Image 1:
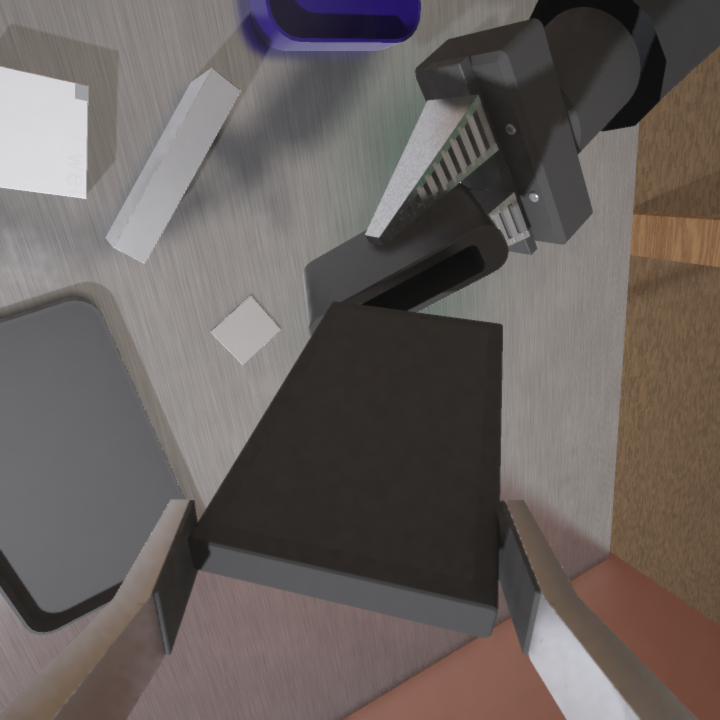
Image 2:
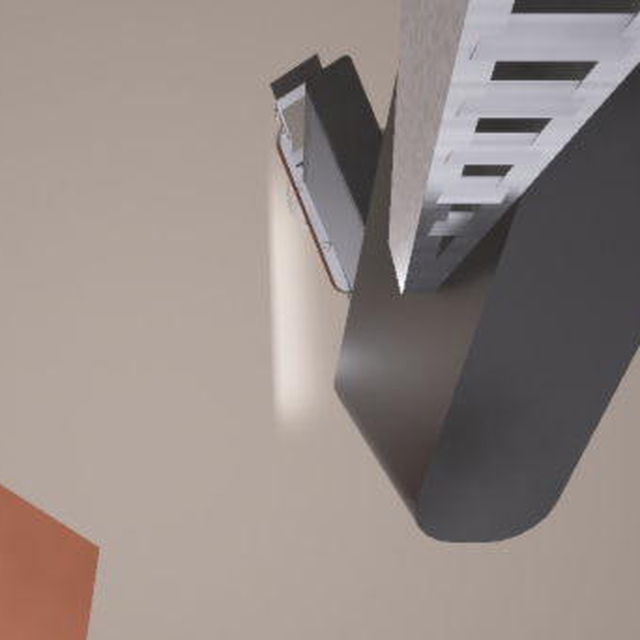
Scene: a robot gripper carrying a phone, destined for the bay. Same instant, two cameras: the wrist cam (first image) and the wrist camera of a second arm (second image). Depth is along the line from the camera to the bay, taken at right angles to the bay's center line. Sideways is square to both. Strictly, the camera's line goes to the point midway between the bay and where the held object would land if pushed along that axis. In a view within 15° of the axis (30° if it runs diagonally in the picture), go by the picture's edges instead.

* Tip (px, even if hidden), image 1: x=414, y=323
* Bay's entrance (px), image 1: x=405, y=296
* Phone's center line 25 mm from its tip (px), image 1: x=403, y=359
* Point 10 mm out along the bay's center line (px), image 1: x=410, y=310
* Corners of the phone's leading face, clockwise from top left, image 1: x=332, y=301, x=502, y=324, x=497, y=346, x=332, y=323
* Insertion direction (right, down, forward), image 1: [-0.13, -0.62, 0.78]
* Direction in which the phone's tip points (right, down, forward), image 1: [0.23, -0.53, 0.82]
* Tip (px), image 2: x=383, y=205
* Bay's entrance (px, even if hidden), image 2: x=418, y=219
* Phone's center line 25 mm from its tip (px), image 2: x=369, y=217
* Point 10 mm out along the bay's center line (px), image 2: x=398, y=210
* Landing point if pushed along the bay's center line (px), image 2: x=419, y=221
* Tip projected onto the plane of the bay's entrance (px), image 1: x=403, y=296
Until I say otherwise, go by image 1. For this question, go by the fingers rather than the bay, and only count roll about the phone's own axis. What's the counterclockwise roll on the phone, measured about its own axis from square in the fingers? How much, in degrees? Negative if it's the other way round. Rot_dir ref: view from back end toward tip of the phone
-1
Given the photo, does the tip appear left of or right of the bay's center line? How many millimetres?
0.5 mm left
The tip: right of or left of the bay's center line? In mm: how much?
0.5 mm left
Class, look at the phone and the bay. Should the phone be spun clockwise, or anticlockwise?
anticlockwise
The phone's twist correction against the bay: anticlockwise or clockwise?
The twist correction is anticlockwise.
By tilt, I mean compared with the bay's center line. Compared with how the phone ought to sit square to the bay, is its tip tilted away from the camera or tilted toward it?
Away from the camera
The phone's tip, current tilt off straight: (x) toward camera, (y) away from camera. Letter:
y
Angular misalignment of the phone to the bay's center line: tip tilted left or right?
Right
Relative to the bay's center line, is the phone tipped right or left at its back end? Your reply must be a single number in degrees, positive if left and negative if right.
17
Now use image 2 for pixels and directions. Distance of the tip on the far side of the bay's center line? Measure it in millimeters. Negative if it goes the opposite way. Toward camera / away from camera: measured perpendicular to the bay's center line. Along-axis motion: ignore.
0.4
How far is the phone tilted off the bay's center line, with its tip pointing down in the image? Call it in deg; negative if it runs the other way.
-9
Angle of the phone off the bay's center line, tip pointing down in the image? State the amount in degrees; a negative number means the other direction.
-9
